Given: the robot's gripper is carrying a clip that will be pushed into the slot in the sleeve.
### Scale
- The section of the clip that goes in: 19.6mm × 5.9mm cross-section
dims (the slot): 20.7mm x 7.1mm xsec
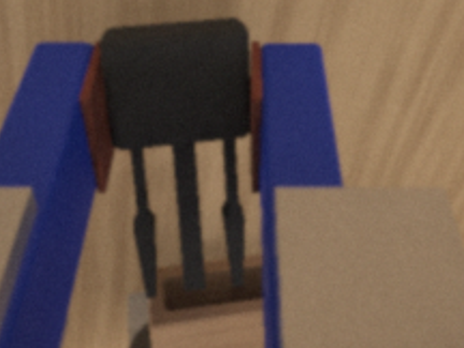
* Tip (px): (194, 281)
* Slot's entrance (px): (217, 287)
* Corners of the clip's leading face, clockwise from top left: (145, 277), (239, 265), (243, 286), (145, 298)
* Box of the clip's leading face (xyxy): [145, 265, 243, 298]
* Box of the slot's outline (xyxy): [161, 265, 273, 310]
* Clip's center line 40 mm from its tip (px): (177, 78)
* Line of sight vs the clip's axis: 52°
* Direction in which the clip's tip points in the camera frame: [0.04, 0.95, 0.31]
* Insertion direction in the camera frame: [-0.03, 0.80, 0.60]
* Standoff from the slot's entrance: 3.0 mm
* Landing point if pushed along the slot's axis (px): (194, 291)
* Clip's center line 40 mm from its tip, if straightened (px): (189, 124)
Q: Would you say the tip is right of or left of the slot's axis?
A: Left
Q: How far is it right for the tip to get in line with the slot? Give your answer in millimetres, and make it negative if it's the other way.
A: 4.3
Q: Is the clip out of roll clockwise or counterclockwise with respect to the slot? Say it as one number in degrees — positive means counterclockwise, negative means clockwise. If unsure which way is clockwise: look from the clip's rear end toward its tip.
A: -1
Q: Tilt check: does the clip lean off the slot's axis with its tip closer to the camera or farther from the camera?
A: Closer
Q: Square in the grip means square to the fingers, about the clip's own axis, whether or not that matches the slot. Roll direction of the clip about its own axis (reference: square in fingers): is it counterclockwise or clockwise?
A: Counterclockwise
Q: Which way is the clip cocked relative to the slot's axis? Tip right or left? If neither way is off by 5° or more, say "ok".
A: ok
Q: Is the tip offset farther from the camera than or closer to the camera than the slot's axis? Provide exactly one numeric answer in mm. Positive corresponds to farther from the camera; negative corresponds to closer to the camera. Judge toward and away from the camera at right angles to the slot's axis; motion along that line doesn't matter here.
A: -0.6
